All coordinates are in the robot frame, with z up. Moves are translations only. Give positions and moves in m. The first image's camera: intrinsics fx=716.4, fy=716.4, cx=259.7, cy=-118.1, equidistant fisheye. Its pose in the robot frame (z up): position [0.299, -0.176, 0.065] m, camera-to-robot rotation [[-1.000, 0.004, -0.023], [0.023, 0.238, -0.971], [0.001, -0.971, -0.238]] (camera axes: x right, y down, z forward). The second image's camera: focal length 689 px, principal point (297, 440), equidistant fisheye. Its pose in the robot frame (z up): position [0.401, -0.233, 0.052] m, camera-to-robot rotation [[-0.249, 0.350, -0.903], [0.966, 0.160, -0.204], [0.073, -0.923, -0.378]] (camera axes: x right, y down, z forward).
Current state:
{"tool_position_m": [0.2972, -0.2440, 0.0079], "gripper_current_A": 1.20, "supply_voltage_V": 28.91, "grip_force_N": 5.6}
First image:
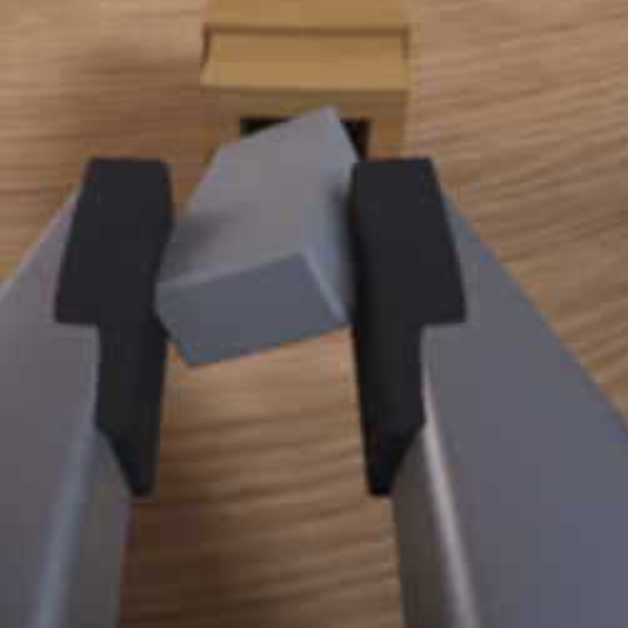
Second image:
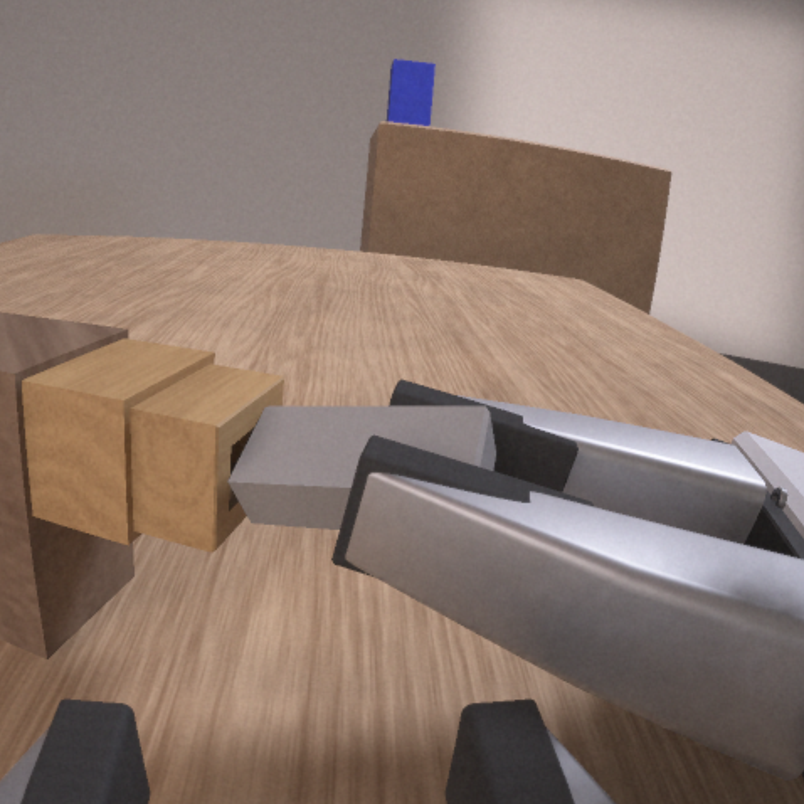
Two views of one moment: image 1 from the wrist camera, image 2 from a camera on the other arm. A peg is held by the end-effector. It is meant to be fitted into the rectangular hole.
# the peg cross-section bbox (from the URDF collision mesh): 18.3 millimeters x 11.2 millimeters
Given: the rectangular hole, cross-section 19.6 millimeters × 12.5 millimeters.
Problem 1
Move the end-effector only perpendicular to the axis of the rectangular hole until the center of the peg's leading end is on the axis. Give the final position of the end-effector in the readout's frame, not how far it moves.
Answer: [0.2953, -0.2438, 0.0078]
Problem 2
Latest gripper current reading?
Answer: 1.20 A
